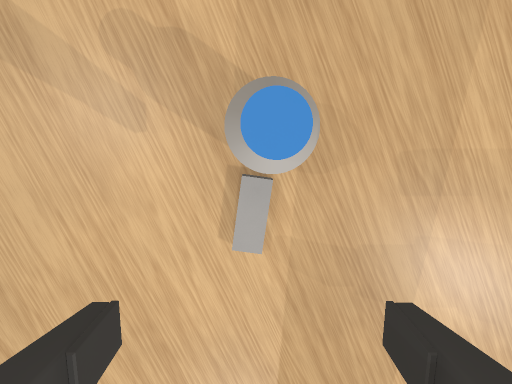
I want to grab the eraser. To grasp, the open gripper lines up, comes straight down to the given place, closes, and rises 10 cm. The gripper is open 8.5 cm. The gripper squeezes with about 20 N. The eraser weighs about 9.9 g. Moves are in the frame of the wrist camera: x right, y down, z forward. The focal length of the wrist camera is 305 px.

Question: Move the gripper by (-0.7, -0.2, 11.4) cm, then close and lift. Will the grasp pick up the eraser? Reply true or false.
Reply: true

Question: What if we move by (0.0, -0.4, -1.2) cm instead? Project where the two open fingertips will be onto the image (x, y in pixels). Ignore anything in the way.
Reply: (101, 327) and (401, 327)

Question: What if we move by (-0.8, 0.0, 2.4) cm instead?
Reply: (126, 297) and (339, 297)

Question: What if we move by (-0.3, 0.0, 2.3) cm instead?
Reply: (138, 297) and (351, 298)
